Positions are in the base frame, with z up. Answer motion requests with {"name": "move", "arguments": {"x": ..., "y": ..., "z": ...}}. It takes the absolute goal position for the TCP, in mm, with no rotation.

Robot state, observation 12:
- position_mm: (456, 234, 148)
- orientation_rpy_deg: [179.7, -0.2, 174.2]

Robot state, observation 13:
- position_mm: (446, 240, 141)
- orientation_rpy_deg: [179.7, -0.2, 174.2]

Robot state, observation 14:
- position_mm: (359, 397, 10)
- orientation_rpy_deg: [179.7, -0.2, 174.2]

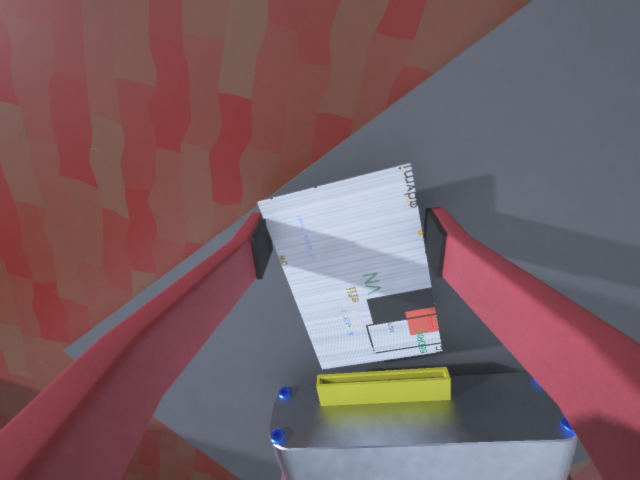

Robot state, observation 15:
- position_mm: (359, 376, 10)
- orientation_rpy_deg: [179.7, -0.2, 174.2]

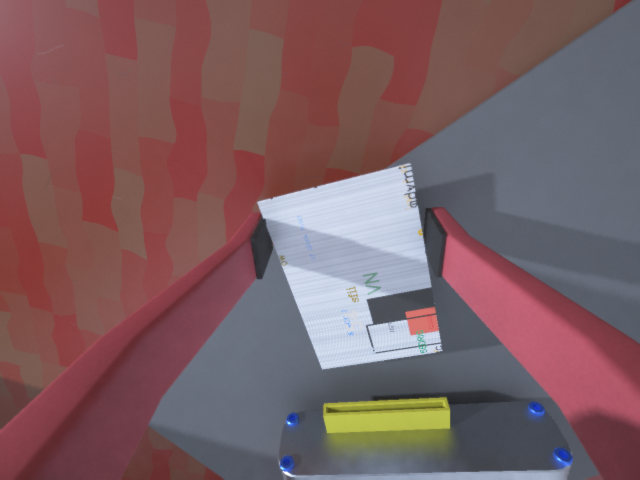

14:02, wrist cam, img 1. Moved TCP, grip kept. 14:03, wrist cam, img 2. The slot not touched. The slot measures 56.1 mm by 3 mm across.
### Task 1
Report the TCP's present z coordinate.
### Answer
10

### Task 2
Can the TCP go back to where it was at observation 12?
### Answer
{"name": "move", "arguments": {"x": 456, "y": 234, "z": 148}}

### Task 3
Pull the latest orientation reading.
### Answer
[179.7, -0.2, 174.2]
